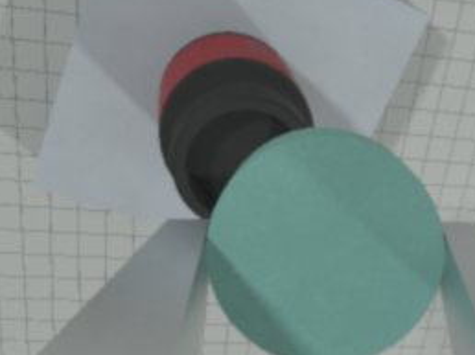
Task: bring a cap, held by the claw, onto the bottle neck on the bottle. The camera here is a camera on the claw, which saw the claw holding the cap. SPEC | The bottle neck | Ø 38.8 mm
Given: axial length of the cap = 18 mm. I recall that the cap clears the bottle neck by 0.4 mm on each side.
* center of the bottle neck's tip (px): [245, 167]
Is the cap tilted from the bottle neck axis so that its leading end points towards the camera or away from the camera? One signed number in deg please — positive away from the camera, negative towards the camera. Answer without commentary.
17
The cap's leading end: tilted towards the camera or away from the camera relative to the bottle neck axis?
away
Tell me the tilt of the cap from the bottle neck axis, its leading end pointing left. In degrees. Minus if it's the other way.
-5
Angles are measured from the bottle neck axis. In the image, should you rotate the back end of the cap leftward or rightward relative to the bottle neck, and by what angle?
Rightward, 5°
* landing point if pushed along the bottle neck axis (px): [286, 142]
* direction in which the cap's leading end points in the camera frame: [-0.03, -0.27, 0.96]
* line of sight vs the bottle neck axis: 23 degrees
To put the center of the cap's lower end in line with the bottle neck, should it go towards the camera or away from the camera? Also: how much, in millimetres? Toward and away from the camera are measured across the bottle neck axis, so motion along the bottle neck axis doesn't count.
3 mm away
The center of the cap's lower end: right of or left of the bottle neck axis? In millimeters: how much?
12 mm right
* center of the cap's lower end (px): [323, 233]
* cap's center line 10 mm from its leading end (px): [324, 245]
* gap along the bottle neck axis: 52 mm
